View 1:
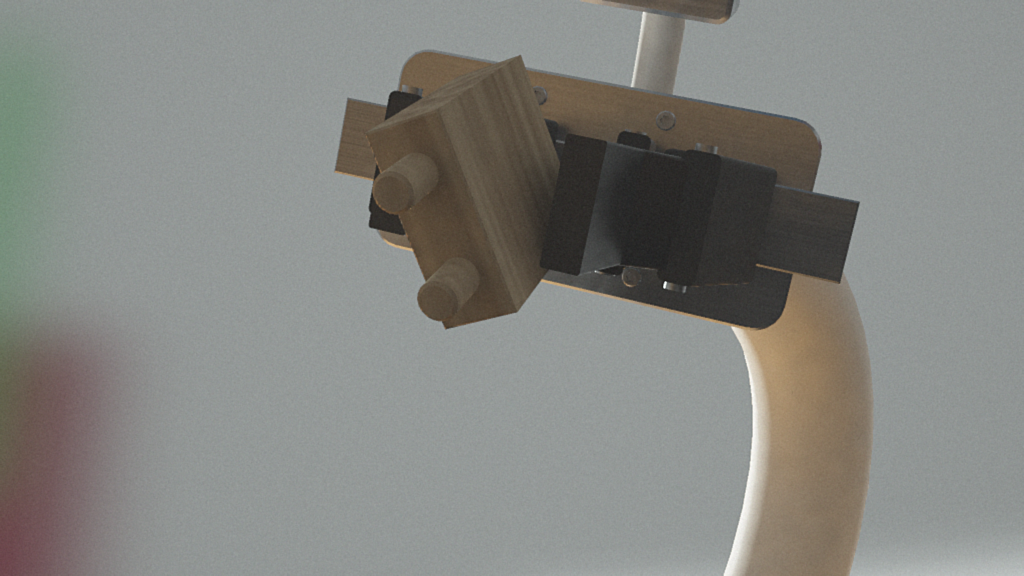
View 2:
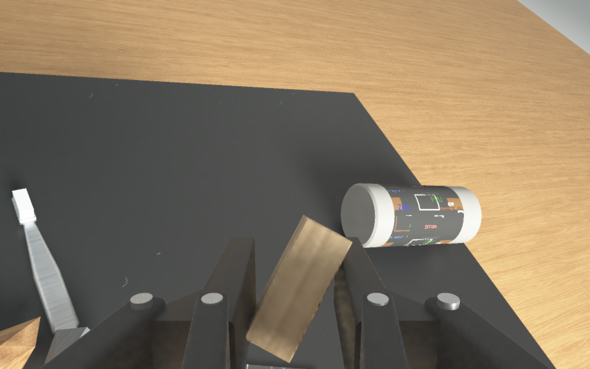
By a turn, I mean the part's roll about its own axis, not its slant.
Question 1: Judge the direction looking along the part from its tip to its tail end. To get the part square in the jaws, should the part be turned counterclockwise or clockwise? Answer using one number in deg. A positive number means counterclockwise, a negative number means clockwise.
-28
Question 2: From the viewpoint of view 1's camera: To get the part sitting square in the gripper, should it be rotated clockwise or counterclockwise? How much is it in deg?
Clockwise, 28°
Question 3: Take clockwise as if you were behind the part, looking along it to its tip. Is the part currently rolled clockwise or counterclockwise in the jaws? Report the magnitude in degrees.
Clockwise, 28°
